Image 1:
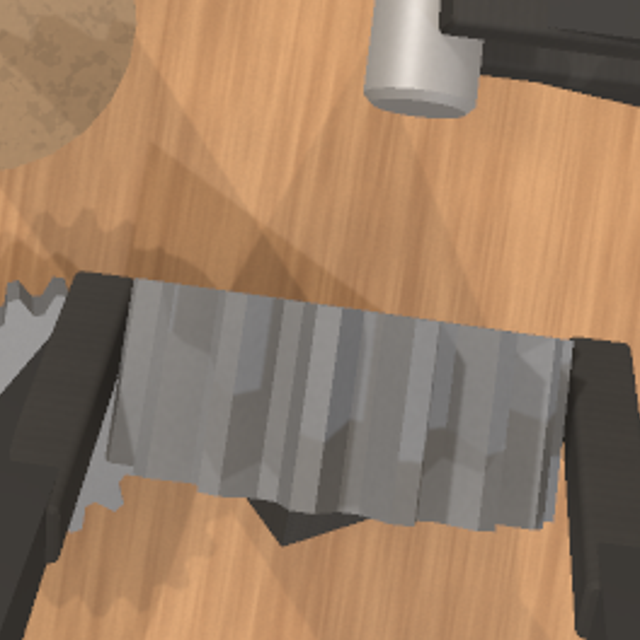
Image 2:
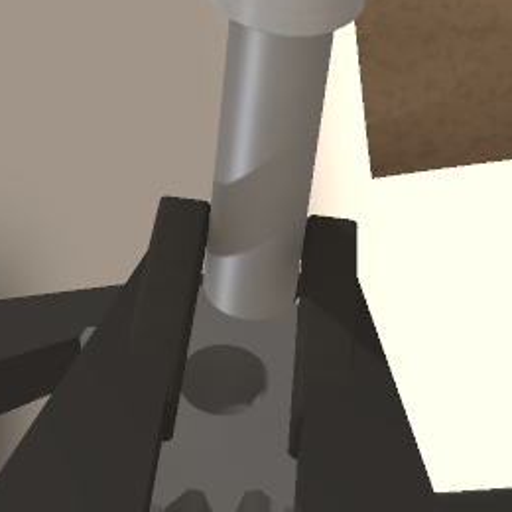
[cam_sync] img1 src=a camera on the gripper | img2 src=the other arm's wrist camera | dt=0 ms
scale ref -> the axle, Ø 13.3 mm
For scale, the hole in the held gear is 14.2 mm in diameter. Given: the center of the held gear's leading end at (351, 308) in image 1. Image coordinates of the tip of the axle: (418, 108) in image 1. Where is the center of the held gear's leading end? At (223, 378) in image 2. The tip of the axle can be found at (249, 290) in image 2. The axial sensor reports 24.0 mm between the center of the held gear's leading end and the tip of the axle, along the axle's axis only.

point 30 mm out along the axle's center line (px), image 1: (387, 369)
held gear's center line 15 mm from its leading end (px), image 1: (333, 446)
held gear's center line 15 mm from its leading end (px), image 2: (220, 445)
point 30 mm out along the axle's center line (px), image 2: (231, 435)
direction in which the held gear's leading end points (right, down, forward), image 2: [0.05, -0.88, -0.47]
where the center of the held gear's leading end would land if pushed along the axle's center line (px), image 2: (237, 262)
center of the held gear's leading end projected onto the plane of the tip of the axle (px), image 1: (377, 98)
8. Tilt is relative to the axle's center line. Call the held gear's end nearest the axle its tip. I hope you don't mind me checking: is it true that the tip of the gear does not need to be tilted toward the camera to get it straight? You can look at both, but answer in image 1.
Yes
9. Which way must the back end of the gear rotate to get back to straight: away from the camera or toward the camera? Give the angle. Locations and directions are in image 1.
Toward the camera, 3°
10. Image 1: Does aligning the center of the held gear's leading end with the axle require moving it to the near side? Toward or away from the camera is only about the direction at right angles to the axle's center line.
no
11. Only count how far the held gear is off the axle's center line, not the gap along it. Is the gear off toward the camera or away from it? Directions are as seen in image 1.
toward
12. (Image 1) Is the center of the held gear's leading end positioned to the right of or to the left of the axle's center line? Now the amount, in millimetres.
left, 4.8 mm
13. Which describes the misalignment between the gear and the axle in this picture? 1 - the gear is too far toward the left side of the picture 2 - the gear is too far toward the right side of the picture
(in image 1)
1
